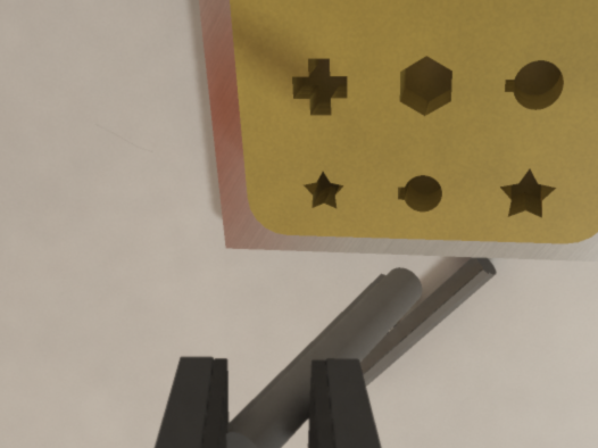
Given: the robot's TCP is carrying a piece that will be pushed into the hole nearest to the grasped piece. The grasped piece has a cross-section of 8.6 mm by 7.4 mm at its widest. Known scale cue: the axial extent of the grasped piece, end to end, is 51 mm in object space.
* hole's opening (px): (422, 193)
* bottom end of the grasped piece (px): (404, 285)
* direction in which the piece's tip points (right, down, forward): [0.56, -0.55, 0.63]
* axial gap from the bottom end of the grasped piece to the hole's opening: 37.0 mm
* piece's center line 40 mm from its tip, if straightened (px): (376, 410)
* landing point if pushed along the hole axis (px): (421, 208)
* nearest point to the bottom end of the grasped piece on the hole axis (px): (405, 268)
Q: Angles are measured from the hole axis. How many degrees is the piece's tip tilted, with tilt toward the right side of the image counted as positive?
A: 20°
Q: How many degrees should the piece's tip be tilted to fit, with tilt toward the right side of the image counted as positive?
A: -20°
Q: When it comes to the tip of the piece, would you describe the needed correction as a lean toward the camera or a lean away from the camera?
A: Away
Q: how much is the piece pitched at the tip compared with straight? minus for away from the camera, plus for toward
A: +9°
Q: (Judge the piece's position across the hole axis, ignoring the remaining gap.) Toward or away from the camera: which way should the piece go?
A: Toward the camera
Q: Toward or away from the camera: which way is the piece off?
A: Away from the camera
